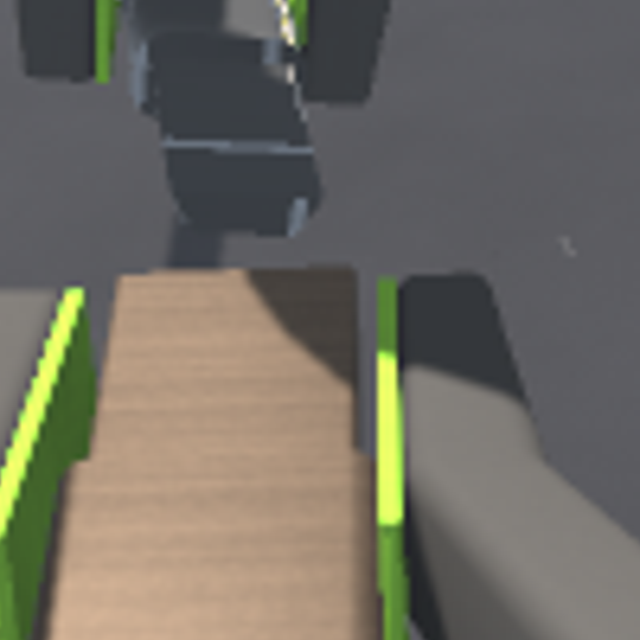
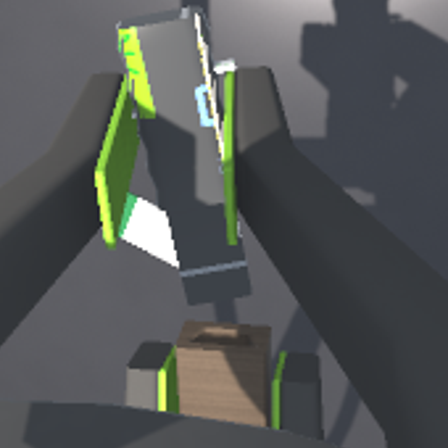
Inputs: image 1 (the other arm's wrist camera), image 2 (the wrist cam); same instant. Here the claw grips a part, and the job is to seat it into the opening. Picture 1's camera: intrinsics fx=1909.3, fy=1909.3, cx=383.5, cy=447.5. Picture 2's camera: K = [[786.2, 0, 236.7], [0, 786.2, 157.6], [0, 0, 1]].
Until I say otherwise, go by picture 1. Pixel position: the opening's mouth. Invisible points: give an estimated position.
[241, 321]
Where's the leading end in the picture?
[245, 215]
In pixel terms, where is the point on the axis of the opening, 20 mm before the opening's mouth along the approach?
[252, 178]
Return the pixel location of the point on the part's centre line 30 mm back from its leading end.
[209, 26]
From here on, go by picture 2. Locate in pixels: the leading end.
[220, 295]
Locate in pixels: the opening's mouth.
[223, 336]
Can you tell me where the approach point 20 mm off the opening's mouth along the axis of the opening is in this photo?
[220, 244]
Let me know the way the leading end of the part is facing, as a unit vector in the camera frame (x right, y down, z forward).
[0.17, 0.90, 0.39]
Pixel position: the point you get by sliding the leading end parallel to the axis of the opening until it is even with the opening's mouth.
[222, 344]
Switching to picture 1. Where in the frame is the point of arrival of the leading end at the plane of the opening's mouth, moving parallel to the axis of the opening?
[239, 294]
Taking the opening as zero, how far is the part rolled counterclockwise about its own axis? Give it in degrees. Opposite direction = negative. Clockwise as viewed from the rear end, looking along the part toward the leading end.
11
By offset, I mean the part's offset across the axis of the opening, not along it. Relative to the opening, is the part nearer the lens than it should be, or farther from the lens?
Nearer
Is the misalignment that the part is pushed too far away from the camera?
No
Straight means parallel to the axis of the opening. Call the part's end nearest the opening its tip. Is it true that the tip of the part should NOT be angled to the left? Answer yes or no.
no
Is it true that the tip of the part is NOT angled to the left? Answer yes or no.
yes
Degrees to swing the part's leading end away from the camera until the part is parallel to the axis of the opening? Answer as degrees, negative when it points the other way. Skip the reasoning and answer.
-1
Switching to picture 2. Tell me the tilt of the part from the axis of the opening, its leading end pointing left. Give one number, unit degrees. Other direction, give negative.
-9
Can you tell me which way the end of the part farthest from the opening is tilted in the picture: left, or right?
Left
